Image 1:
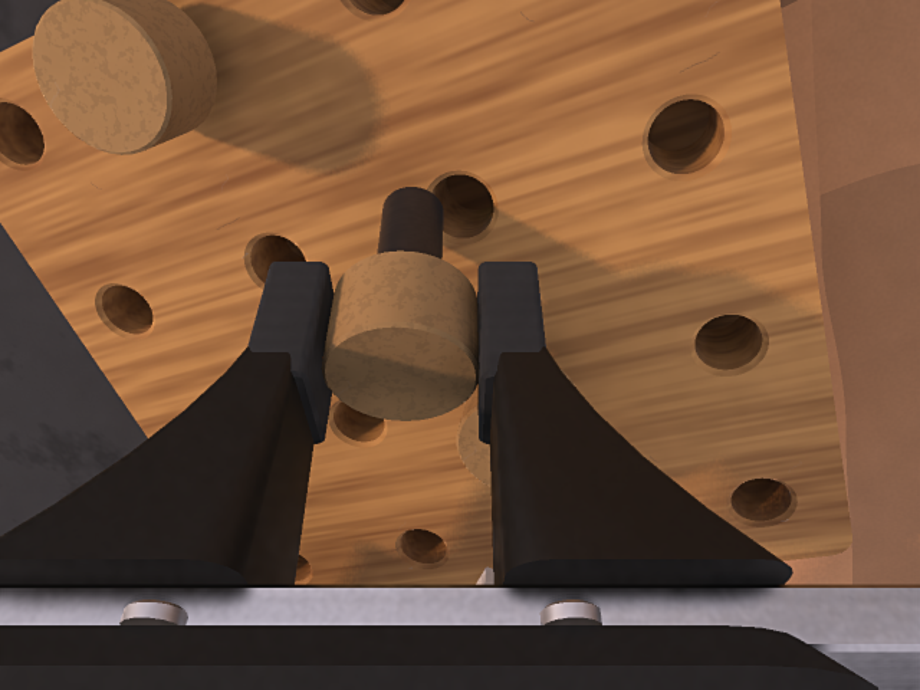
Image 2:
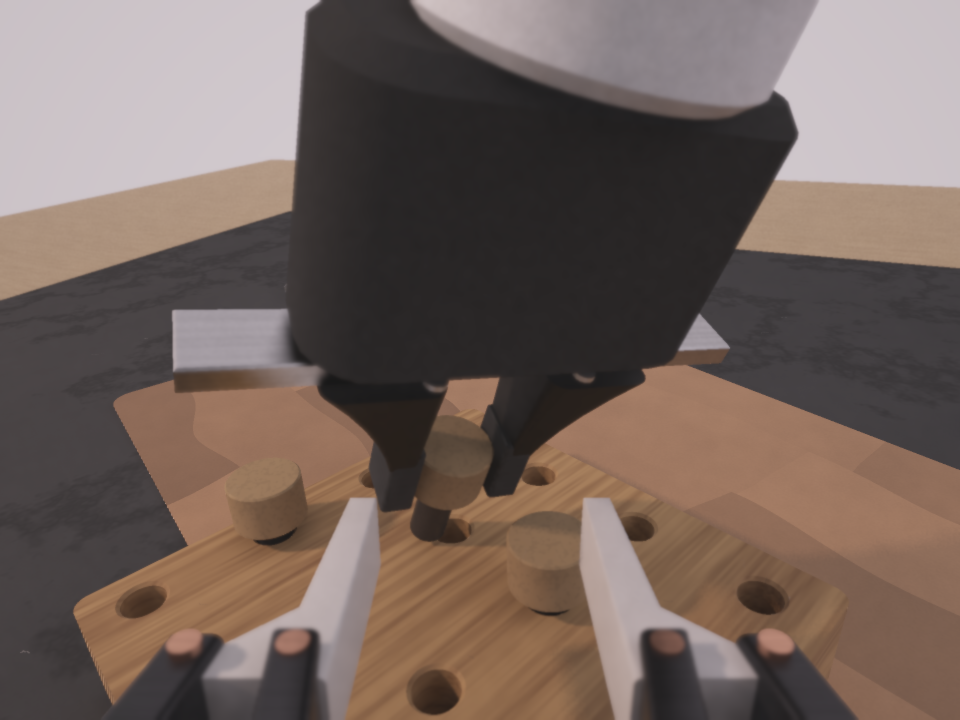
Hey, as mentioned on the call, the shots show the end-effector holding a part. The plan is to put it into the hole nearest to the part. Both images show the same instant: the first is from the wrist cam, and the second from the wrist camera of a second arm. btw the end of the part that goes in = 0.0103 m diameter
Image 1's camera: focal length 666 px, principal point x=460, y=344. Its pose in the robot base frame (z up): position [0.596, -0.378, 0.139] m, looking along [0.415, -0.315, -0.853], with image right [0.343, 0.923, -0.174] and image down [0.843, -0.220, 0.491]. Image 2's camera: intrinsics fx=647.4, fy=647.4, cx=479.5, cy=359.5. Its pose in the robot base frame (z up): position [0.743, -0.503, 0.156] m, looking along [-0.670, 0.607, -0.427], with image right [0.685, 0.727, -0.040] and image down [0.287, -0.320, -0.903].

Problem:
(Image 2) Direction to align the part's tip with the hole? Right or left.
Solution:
Right
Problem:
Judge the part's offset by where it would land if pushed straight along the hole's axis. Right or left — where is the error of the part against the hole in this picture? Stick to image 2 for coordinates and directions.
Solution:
Left
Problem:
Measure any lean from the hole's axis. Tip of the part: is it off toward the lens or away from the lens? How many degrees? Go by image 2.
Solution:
Away from the lens, 16°
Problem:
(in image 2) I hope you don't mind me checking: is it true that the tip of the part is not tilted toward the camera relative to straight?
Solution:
Yes
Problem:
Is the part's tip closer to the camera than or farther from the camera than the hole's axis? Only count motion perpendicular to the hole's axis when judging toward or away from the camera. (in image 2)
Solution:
Closer
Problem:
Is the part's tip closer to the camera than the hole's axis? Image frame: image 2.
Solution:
Yes
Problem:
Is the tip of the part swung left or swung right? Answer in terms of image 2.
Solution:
It's swung left.
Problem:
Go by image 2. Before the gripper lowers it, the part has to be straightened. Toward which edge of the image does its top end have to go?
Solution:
Left
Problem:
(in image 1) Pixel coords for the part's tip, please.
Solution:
x=413, y=212
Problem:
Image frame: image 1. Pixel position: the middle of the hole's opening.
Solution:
x=460, y=208
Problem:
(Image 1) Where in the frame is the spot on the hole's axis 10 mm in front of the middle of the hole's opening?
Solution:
x=449, y=228
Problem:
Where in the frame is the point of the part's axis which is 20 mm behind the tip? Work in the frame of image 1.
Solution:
x=406, y=295
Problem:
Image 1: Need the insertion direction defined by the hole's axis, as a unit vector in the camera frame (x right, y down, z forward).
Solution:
[0.17, -0.49, 0.85]
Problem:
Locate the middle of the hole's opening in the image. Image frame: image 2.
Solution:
x=452, y=528
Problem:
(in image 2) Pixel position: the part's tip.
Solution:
x=427, y=526
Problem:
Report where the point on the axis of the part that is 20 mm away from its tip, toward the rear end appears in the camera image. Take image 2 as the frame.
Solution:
x=441, y=482
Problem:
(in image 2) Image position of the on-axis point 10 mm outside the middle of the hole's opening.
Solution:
x=450, y=500
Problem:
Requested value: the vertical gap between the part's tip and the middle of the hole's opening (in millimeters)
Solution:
3.4
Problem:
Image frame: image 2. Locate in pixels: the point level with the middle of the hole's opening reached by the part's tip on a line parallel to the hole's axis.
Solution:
x=428, y=535
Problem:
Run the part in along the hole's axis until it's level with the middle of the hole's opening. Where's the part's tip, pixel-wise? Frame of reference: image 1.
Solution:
x=417, y=205
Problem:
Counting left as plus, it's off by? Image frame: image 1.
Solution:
7.5 mm
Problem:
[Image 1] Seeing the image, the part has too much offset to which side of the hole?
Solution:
The left
